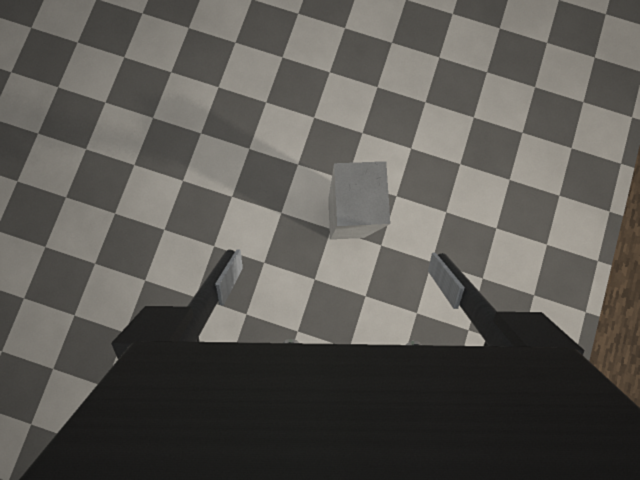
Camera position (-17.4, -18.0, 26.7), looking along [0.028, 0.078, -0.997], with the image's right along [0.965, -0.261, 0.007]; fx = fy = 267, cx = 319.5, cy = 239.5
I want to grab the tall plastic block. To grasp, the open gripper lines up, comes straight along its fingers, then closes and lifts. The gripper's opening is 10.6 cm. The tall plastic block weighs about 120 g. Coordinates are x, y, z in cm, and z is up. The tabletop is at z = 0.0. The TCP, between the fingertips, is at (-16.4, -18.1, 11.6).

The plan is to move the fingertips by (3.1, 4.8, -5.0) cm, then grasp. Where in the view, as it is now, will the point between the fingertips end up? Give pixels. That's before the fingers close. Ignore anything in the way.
(353, 189)

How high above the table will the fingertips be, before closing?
6.6 cm

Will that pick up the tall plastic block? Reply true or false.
true

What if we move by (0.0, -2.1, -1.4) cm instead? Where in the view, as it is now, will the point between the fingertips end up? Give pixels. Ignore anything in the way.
(343, 294)

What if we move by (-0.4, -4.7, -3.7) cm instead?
(344, 328)
